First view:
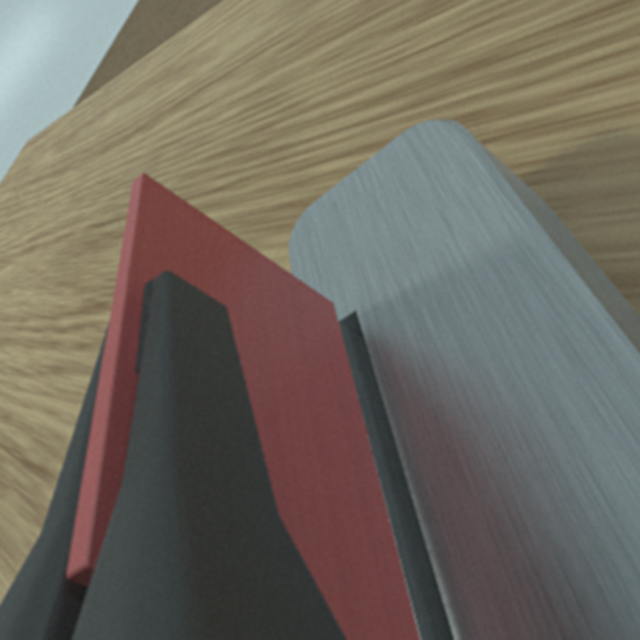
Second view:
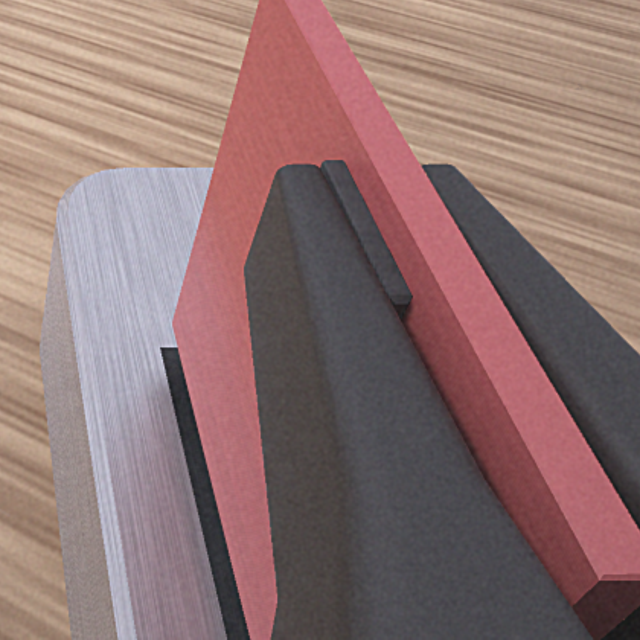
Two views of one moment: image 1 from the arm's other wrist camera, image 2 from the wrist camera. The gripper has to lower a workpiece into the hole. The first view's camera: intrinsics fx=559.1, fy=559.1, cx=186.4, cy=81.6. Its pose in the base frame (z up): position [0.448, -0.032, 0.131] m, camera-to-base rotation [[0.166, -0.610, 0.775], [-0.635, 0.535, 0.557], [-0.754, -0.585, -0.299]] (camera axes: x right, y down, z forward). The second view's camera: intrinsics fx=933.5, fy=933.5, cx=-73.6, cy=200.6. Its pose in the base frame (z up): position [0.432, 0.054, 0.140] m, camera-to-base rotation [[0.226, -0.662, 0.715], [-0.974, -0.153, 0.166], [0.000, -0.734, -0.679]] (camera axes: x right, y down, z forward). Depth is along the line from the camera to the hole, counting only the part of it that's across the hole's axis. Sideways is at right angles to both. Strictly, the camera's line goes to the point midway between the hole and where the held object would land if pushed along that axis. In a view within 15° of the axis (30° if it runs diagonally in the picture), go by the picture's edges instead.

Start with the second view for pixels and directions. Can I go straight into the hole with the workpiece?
Yes. It's lined up and straight, so push it straight in.
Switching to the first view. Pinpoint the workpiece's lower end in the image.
(364, 453)
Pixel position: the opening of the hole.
(389, 466)
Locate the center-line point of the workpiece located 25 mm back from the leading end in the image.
(253, 388)
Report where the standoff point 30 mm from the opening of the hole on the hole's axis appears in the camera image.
(259, 390)
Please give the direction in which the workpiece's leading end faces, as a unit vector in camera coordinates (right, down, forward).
[0.76, 0.58, 0.30]
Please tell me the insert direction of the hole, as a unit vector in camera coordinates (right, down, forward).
[0.75, 0.58, 0.30]
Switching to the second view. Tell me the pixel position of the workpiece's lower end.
(239, 535)
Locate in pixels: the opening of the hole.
(231, 561)
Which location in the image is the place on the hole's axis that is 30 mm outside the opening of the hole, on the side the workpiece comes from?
(307, 400)
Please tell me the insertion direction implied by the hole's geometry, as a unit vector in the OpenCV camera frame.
[0.00, 0.73, 0.68]
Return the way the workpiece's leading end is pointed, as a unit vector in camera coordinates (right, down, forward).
[0.00, 0.74, 0.68]
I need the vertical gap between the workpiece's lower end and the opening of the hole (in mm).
5.7
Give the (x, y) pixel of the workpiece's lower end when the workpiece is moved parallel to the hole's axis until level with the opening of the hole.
(227, 560)
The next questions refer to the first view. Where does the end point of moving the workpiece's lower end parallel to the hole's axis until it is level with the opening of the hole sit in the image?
(386, 466)
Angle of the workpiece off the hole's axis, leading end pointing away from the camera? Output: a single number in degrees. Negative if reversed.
0
